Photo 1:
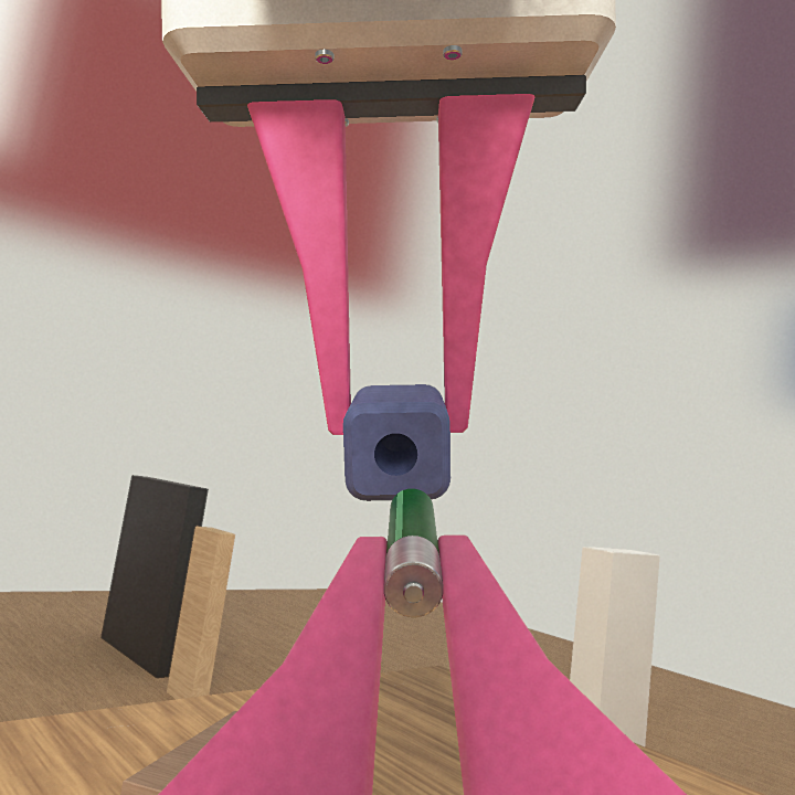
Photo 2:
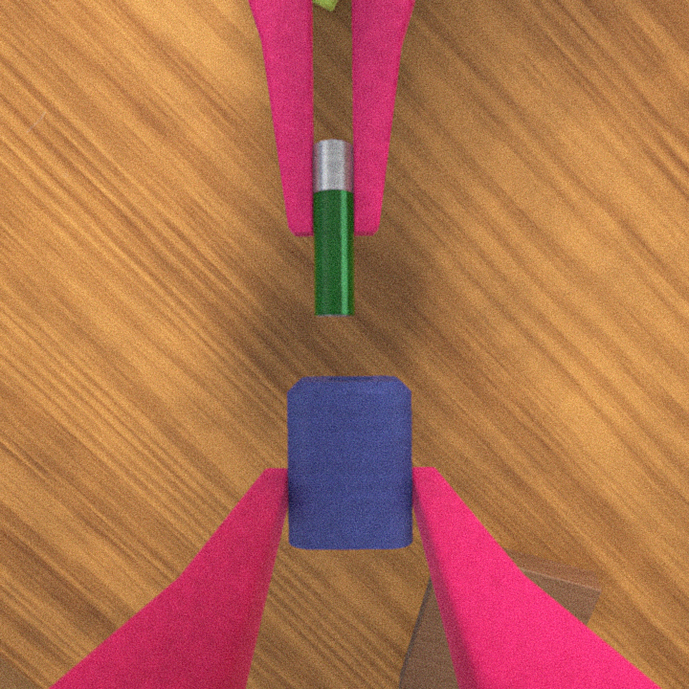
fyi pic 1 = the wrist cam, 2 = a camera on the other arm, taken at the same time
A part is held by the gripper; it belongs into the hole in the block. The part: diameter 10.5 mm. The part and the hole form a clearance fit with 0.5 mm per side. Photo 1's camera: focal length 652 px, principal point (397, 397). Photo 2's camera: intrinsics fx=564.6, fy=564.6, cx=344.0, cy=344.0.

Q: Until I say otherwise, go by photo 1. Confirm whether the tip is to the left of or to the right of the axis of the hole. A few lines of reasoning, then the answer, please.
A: Tip at (411, 509), hole at (395, 454)
Gap along the axis ≈ 15.5 mm
Pushed straight in, it lands at (411, 490)
Its miss has a component of 16.1 px to the right
Scale that way ≈ 3.8 px/mm
Offset = 16.1 / 3.8 = 4.2 mm
=> right

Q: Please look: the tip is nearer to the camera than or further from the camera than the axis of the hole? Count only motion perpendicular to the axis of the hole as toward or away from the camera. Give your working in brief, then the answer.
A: Photo 1: tip at (411, 509), hole at (395, 454)
Photo 2: tip at (334, 316), hole at (350, 378)
Let g be the gap along the axis, d the offset away from photo 1's camera, and s the offset to the right in photo 1
s ≈ 4.2 mm
In photo 1 it looks 12.8 mm out along the axis: 0.24 g + 0.97 d - 0.05 s = 12.8
In photo 2 it looks 16.1 mm out along the axis: 1.0 g + 0.07 d = 16.1
Solving: g = 15.4 mm, d = 9.6 mm
=> further
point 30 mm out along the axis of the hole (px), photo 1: (393, 487)
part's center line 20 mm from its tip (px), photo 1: (412, 539)
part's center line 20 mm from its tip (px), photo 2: (333, 239)
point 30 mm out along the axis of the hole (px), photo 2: (348, 254)
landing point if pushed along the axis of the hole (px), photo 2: (335, 376)
